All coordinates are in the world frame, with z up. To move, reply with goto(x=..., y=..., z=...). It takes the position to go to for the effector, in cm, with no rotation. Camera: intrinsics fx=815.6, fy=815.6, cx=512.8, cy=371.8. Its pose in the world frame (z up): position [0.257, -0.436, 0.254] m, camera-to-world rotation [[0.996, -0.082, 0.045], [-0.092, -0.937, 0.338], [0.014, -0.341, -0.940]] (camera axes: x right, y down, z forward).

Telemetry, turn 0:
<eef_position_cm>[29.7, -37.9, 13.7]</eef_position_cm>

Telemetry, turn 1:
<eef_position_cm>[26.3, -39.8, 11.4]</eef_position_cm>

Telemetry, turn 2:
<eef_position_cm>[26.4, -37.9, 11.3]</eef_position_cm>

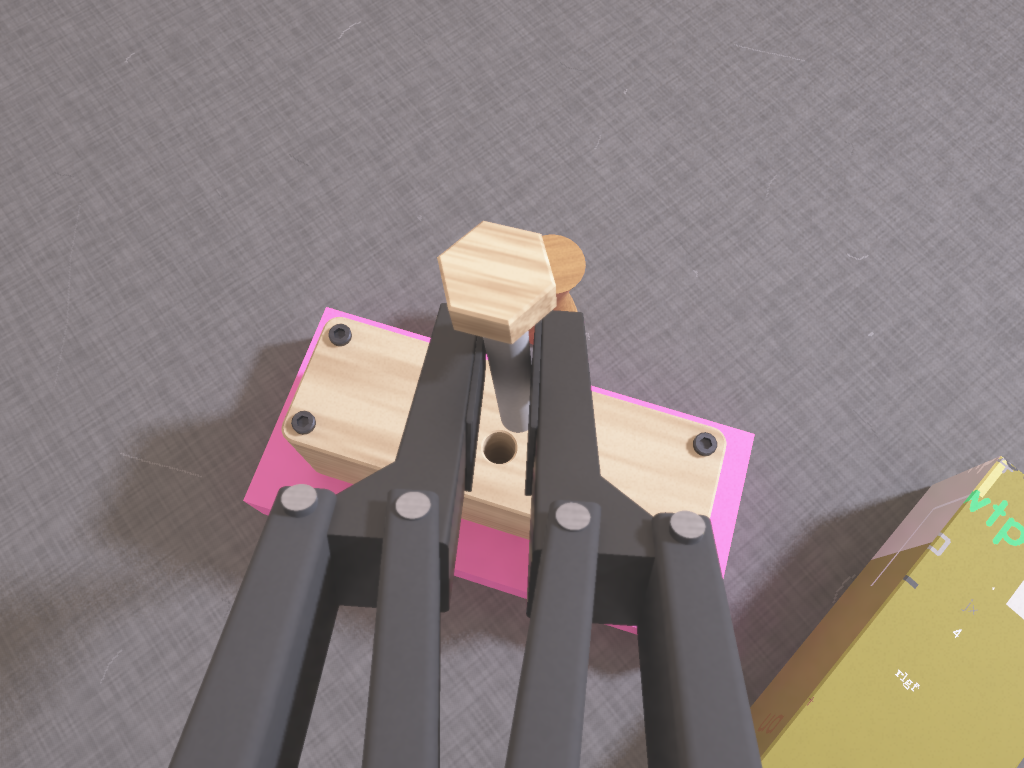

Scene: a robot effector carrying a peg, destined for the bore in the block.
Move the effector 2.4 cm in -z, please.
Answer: goto(x=26.4, y=-37.9, z=8.9)
